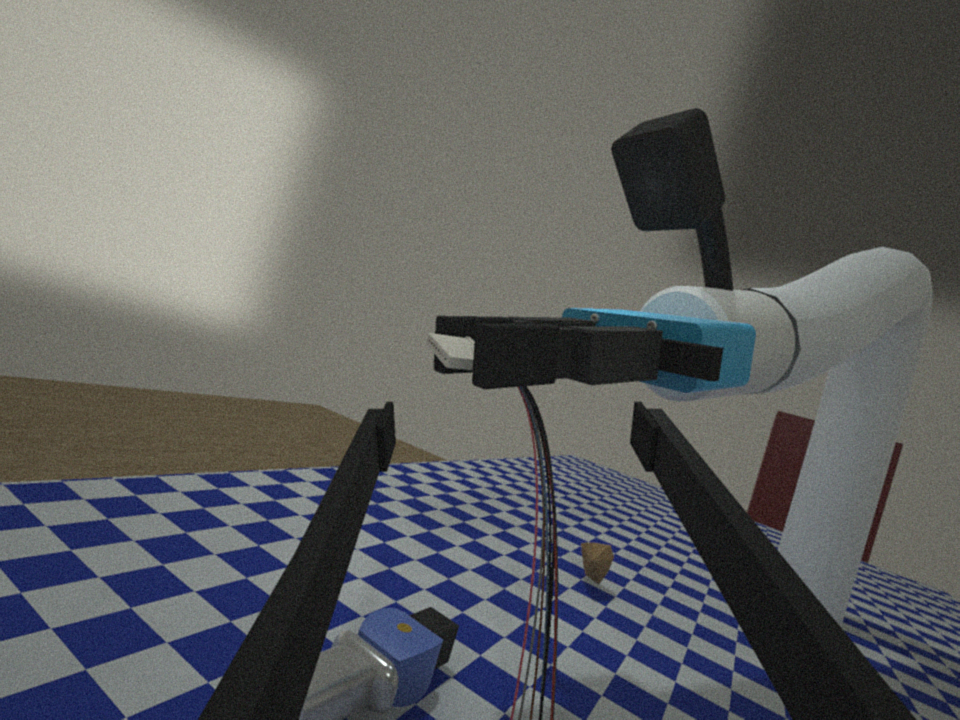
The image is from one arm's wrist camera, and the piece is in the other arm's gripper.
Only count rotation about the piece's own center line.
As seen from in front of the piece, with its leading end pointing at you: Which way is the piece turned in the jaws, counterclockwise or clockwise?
clockwise
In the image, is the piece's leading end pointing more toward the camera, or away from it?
toward
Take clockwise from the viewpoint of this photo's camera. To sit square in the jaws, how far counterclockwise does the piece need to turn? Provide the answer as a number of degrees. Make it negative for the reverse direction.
19.5
